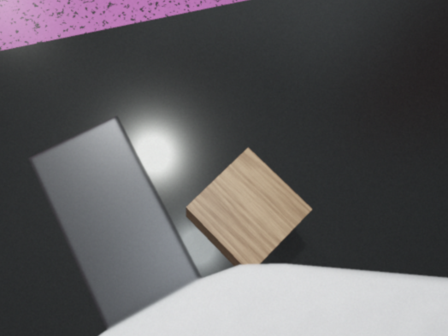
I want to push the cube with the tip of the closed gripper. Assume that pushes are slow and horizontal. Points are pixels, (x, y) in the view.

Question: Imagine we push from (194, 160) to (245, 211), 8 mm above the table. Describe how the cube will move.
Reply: It slides, and turns clockwise by about 25° (seen from above).
